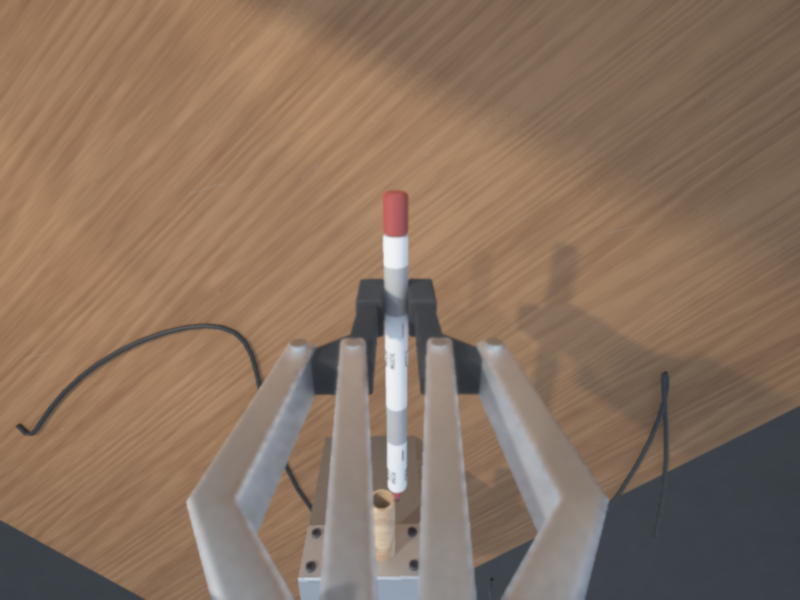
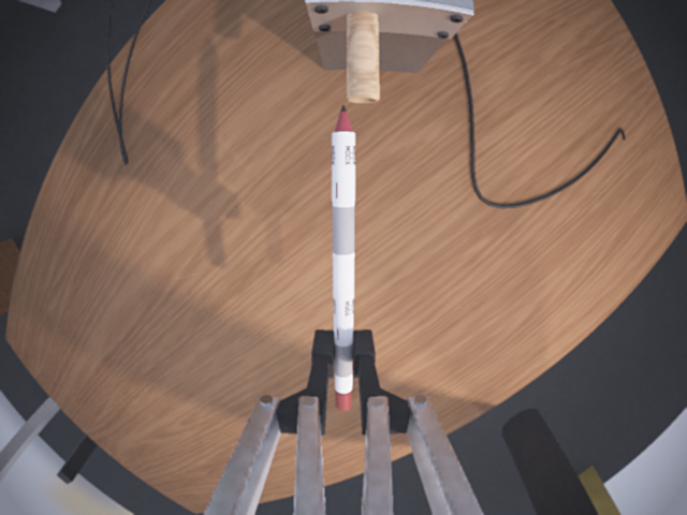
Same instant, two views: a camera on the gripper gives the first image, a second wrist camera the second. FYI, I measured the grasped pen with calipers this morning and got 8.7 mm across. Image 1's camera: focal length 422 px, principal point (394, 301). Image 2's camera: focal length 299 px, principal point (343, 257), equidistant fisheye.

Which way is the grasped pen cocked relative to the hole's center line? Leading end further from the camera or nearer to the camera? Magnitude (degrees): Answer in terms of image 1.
0°
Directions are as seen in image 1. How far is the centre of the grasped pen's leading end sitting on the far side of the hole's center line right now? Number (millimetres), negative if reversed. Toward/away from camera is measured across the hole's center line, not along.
-3.6
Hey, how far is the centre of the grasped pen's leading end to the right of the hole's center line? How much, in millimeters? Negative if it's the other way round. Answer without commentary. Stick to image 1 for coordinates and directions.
7.6
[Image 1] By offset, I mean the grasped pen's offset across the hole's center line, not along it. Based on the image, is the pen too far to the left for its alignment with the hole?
No
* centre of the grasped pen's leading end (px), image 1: (397, 501)
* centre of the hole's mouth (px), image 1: (381, 499)
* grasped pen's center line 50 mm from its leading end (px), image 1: (396, 421)
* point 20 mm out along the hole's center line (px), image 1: (380, 470)
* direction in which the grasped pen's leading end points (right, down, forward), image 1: [0.01, 0.90, 0.43]
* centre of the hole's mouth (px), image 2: (362, 100)
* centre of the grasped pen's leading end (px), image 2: (343, 105)
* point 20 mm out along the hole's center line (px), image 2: (362, 148)
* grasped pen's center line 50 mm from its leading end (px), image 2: (343, 230)
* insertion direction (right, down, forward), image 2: [0.00, -0.95, -0.32]
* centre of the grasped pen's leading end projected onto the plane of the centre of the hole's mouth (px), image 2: (343, 98)
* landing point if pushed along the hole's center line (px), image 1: (397, 505)
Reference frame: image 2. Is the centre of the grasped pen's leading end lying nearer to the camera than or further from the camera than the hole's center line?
nearer
